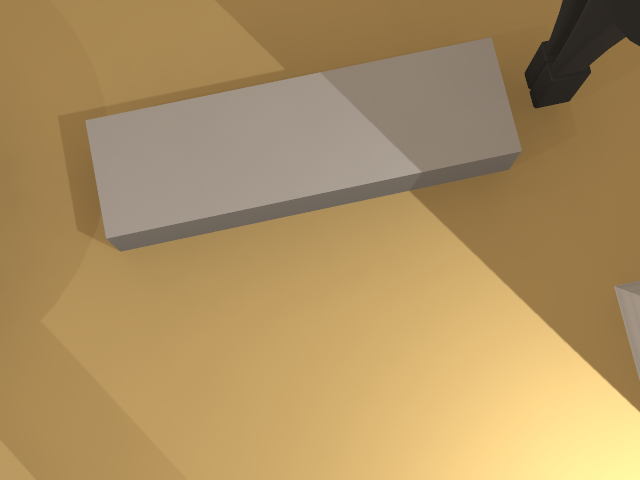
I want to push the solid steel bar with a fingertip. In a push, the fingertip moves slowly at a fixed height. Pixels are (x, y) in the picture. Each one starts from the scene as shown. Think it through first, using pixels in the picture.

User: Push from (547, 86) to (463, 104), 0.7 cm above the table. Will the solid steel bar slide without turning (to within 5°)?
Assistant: Center of mass: (303, 145)
Looking along the push, its line passes 0.4 cm right of the center of mass.
That leaves almost no lever to turn it.
Answer: Yes

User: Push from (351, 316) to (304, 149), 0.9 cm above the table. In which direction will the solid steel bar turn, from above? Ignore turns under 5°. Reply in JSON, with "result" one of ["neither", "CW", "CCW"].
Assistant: Center of mass: (303, 145)
The line of the push goes through the center of mass.
That leaves almost no lever to turn it.
Answer: {"result": "neither"}
